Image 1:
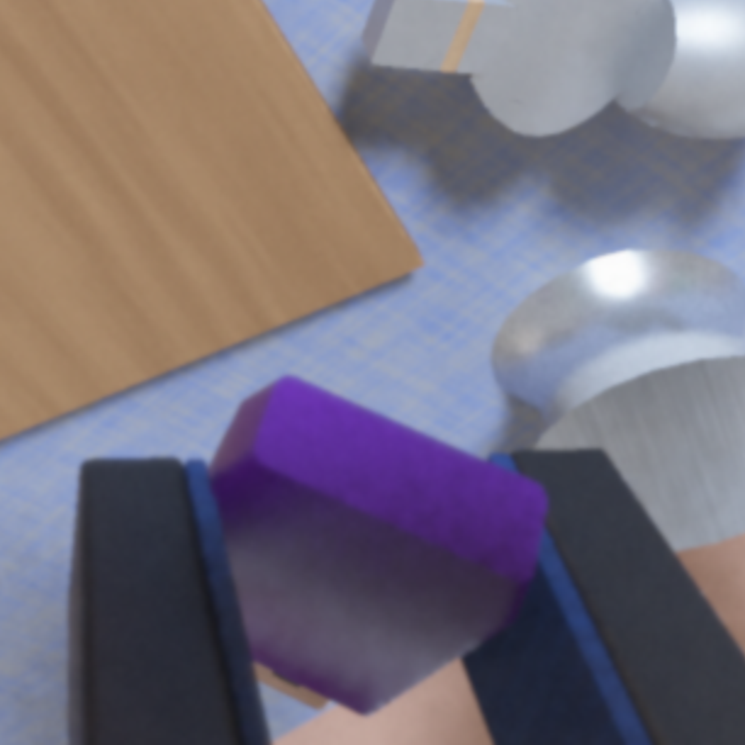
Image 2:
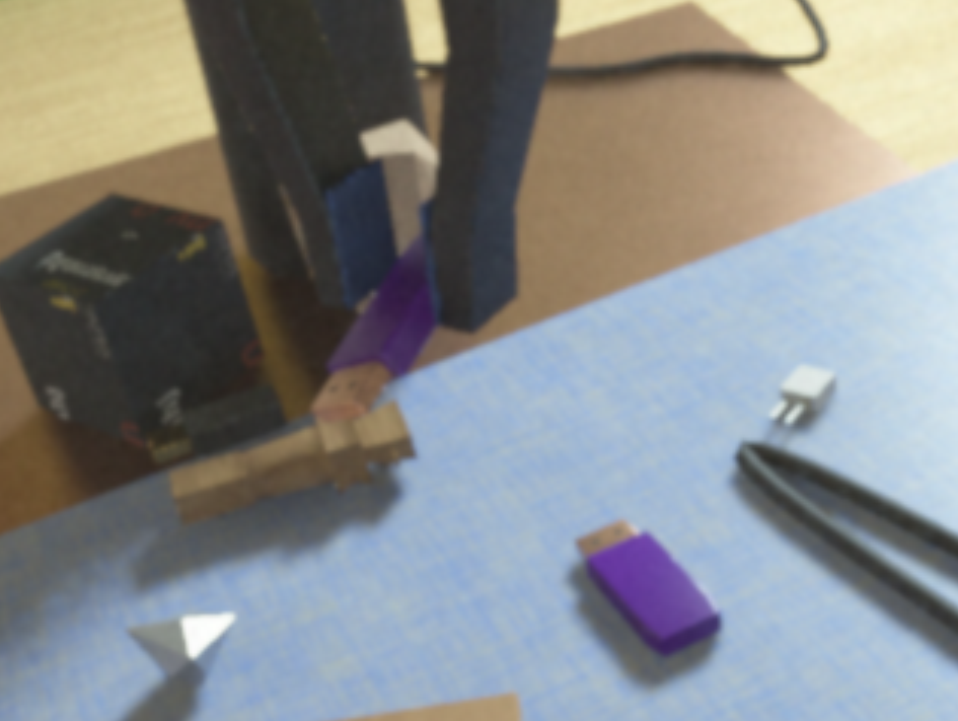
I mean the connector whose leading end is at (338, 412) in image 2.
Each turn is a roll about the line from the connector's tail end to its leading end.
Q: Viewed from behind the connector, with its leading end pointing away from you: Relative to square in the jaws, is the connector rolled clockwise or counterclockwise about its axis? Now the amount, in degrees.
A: 27 deg clockwise
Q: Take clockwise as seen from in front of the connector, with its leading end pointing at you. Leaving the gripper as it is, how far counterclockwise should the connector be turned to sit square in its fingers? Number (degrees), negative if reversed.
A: -27
